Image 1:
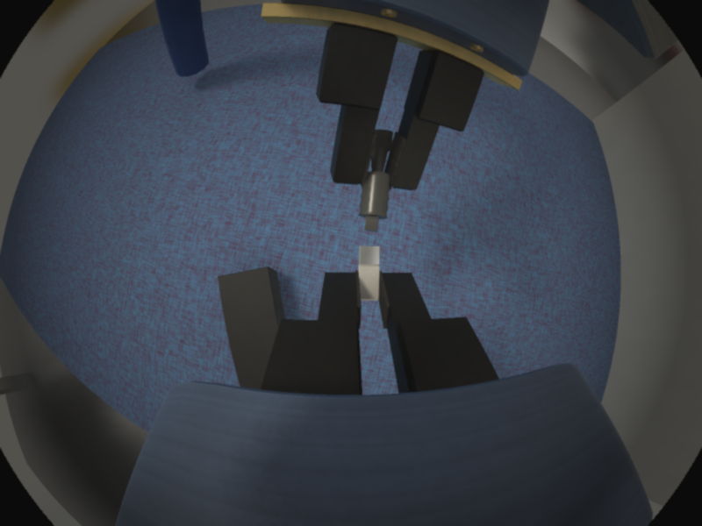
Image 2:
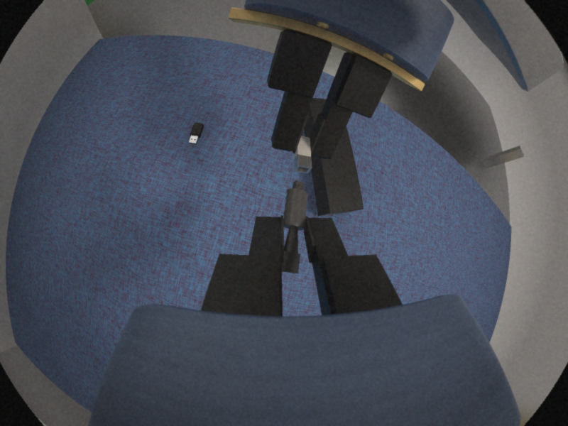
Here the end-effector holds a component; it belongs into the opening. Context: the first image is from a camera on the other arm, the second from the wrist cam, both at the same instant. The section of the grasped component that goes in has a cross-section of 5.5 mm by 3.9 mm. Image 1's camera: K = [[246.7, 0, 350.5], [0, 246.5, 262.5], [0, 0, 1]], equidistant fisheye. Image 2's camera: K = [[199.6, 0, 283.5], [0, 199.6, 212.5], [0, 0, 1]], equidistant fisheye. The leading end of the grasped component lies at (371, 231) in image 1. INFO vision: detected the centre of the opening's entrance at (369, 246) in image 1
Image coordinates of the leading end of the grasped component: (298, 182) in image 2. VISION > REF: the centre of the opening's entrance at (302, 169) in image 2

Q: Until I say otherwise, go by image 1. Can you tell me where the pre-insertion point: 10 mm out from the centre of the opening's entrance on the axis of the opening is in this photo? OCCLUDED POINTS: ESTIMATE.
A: (369, 223)

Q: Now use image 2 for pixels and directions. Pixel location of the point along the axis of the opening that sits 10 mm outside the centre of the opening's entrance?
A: (303, 184)

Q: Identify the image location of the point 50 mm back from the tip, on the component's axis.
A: (288, 269)

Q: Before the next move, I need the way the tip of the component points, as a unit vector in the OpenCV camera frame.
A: [0.12, -0.95, 0.30]

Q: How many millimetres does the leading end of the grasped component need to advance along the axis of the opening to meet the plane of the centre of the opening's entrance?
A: 6.9 mm

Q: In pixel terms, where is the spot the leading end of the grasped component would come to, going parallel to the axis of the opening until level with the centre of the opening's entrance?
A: (298, 172)

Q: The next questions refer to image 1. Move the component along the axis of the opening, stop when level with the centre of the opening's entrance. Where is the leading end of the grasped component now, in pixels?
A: (371, 246)

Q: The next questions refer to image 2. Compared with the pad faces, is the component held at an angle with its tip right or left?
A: Right

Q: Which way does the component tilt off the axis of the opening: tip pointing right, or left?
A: Right

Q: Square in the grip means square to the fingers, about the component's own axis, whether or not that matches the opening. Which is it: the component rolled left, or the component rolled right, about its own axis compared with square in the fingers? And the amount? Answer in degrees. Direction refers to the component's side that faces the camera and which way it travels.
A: Can't tell exactly from this view: probably between 0 deg and 42 deg right. I'd look again from closer, or from another side.

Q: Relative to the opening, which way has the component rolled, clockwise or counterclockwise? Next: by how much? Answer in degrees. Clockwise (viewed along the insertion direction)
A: Unclear from this view: somewhere between 47 deg clockwise and 6 deg clockwise. I'd look again from closer, or from another side.

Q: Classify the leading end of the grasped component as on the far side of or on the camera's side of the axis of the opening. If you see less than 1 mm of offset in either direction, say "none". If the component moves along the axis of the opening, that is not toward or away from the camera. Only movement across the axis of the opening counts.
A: Far side

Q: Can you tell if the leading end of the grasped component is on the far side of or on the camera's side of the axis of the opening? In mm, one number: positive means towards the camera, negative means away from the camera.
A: -3.2

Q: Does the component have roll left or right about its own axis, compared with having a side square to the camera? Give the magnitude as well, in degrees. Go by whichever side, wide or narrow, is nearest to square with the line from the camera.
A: Unclear from this view: somewhere between 11 deg left and 37 deg right. A closer look or another angle would help.

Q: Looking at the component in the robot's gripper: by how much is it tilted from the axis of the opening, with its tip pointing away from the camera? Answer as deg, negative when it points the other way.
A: -1
